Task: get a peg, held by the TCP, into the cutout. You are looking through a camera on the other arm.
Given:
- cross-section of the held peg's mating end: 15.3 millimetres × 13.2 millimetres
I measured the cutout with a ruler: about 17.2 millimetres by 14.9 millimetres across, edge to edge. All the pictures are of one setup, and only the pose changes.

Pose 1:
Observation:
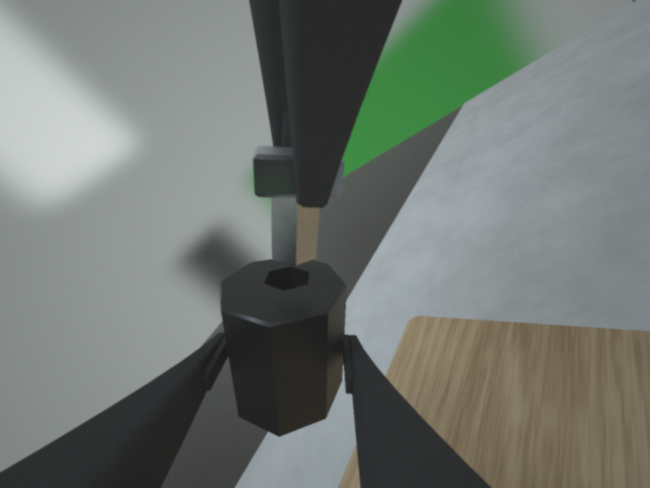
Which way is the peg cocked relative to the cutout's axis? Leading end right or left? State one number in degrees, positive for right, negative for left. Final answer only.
-3

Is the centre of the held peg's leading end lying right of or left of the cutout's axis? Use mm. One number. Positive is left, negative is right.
-2.1

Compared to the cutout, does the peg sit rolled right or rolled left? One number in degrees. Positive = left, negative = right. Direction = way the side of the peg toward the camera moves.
-13
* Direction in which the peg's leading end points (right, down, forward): [-0.07, 0.90, 0.42]

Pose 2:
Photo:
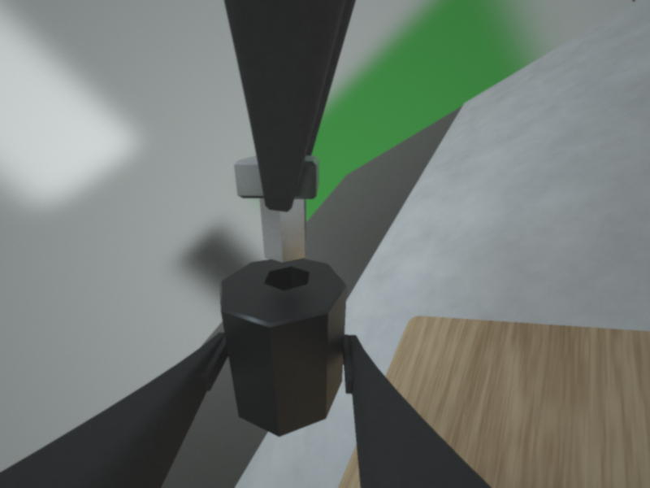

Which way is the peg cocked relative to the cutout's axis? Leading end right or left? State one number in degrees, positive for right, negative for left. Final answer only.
0

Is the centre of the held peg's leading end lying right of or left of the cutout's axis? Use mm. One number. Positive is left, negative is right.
0.0

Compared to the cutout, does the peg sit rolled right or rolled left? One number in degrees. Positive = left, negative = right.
0
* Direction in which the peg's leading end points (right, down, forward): [-0.01, 0.92, 0.38]

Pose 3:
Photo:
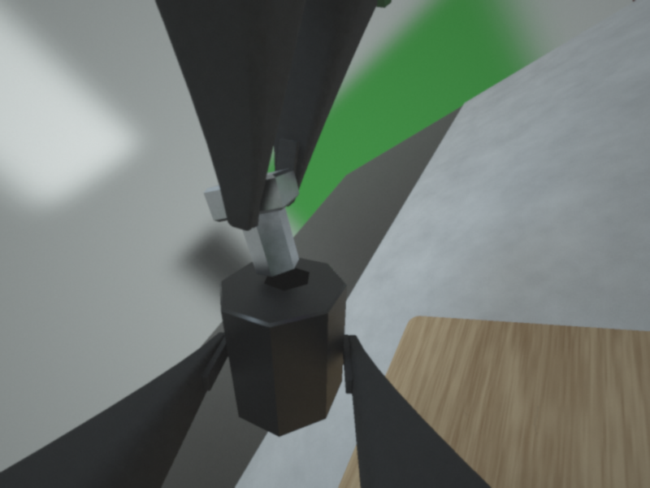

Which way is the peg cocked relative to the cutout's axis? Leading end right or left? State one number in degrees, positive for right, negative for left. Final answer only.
12

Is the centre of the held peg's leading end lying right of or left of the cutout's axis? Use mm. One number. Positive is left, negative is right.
2.9

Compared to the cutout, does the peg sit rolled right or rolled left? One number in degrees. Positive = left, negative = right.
6
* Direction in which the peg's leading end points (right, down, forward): [0.21, 0.92, 0.32]

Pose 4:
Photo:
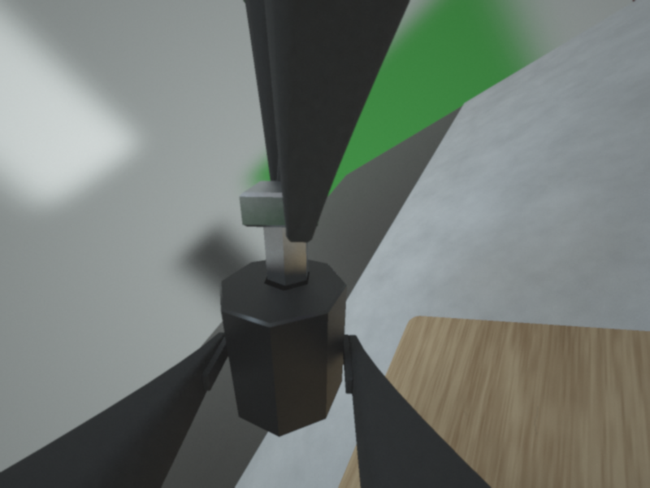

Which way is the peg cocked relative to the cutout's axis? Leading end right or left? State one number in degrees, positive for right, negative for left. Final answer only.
0

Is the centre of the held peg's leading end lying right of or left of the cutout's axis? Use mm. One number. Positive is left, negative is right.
-0.4

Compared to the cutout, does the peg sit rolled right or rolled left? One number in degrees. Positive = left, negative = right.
0
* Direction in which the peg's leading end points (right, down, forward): [-0.01, 0.92, 0.38]

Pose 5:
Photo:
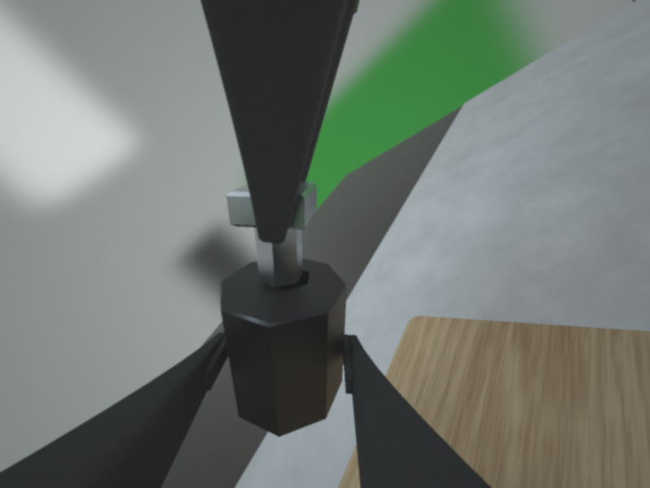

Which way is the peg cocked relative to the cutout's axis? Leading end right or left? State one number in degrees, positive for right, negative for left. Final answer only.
0

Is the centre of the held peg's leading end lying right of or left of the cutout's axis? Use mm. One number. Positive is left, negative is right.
2.1

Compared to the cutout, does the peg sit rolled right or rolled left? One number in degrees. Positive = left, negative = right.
6
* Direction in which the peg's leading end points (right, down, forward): [-0.01, 0.92, 0.38]

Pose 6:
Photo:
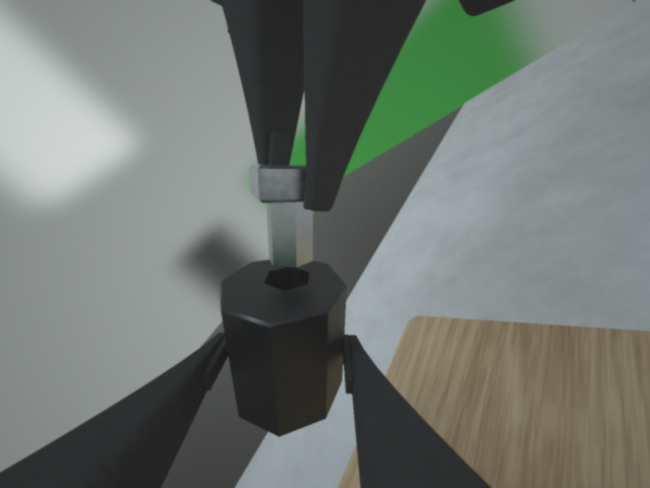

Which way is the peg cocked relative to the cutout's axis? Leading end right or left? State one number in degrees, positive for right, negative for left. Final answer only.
-1

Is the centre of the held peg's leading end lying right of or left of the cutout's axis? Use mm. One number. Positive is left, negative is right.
-1.3

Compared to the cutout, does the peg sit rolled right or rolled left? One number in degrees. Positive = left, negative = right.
-22
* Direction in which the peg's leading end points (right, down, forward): [-0.02, 0.96, 0.28]

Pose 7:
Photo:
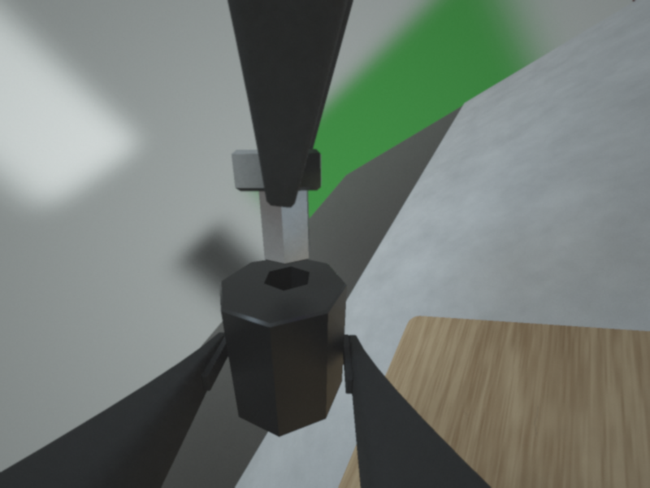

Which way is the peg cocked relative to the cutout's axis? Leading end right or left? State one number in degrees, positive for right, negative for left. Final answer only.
1

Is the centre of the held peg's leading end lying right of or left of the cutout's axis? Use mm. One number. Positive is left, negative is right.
-0.6

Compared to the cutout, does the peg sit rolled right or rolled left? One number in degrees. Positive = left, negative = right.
-1
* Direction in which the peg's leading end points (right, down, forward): [0.01, 0.95, 0.30]
